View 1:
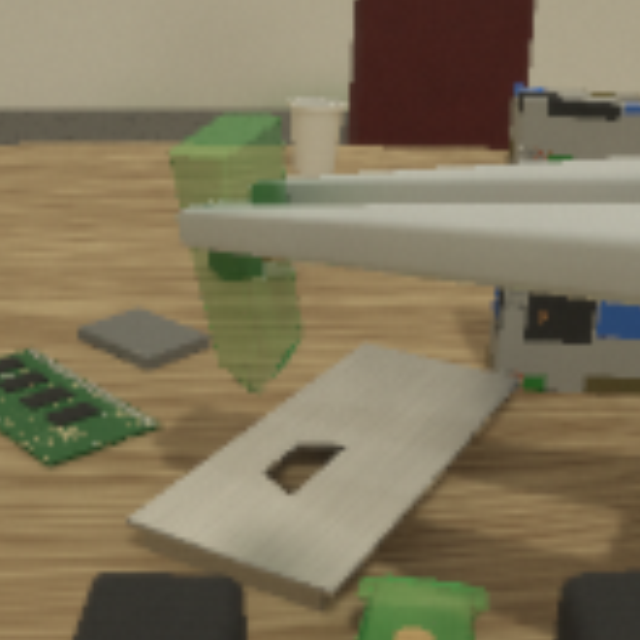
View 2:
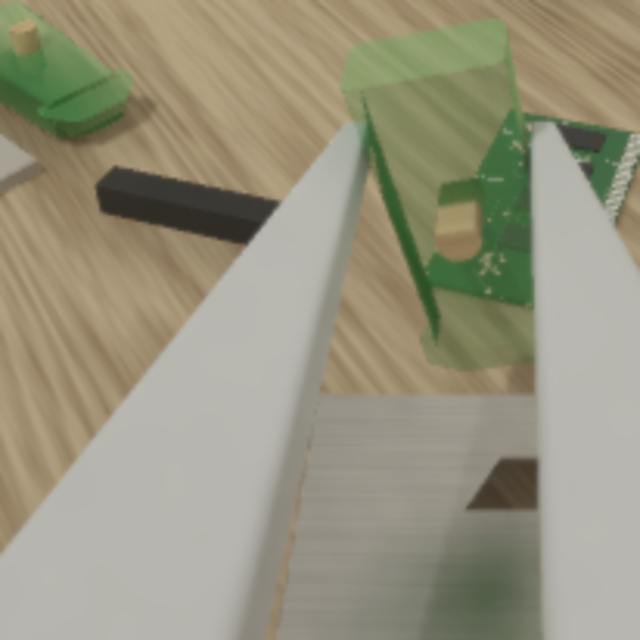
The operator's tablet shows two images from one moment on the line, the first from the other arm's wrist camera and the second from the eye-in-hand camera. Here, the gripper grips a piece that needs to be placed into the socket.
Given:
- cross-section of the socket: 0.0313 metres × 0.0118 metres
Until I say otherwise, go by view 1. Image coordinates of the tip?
[264, 375]
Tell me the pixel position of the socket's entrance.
[300, 463]
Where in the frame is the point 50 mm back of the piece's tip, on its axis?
[233, 184]
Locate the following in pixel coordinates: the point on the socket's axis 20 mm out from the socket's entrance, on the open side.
[303, 392]
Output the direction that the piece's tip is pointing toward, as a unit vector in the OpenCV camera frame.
[0.09, 0.88, 0.46]
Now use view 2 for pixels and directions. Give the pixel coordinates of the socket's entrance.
[550, 483]
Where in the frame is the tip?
[507, 356]
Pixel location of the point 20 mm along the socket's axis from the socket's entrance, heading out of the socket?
[552, 408]
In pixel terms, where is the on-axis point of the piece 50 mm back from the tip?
[441, 117]
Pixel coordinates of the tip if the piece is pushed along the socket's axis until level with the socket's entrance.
[507, 454]
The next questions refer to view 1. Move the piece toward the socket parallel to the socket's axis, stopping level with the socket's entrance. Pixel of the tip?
[262, 469]
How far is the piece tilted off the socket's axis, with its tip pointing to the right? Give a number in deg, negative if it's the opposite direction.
+9.3
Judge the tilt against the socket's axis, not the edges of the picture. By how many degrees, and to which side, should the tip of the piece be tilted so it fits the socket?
9.3° to the left
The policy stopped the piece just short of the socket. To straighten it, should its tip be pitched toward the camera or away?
Its tip should be pitched toward the camera.
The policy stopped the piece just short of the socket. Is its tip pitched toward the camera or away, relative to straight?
Its tip is pitched away from the camera.
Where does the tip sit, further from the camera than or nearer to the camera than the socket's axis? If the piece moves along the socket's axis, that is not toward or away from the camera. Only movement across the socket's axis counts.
nearer
